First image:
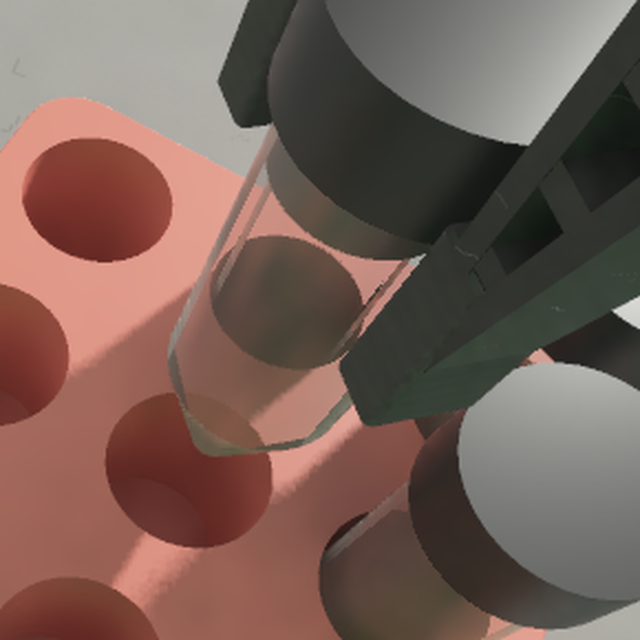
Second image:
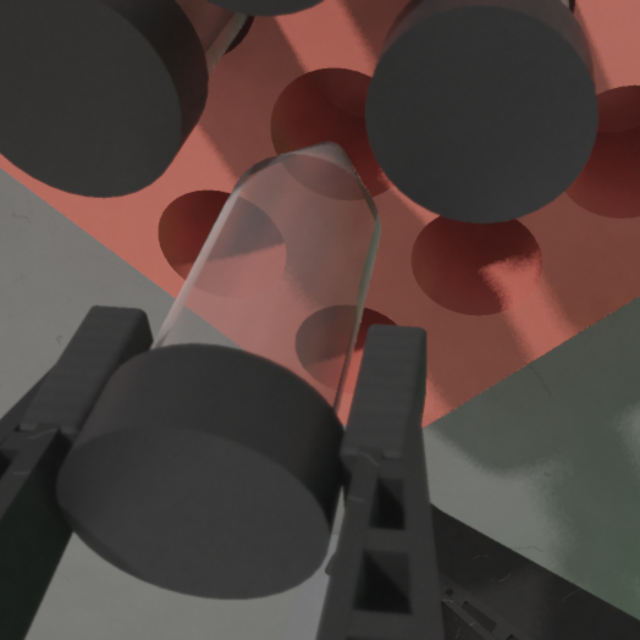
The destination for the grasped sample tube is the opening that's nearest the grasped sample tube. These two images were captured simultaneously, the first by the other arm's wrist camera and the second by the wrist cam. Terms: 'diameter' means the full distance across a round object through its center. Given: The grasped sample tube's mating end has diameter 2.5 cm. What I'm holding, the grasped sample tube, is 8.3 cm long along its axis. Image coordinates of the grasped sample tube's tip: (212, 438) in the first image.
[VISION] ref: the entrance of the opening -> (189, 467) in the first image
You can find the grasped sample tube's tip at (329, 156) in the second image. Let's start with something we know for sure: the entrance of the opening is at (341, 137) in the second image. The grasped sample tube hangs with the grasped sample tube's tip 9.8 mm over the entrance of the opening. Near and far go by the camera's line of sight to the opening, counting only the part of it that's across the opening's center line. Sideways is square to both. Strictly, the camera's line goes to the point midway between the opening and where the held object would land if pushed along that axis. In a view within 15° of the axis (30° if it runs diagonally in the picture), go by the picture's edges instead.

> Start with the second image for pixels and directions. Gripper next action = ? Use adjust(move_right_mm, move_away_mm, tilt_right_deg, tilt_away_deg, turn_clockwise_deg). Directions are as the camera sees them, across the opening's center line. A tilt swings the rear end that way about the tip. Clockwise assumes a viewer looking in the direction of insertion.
adjust(0.9, 0.9, 0, 0, 0)
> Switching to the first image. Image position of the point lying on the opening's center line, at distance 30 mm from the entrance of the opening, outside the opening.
(247, 379)
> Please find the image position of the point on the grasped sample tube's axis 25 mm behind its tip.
(265, 357)
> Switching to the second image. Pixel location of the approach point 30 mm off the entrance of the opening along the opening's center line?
(311, 222)
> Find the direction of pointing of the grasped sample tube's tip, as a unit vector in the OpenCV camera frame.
[0.09, -0.65, 0.75]
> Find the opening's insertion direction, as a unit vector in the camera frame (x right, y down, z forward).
[0.09, -0.65, 0.75]
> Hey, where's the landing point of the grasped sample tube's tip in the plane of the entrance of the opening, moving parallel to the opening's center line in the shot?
(338, 132)
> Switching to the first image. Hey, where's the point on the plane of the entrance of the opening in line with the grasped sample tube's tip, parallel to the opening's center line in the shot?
(195, 463)
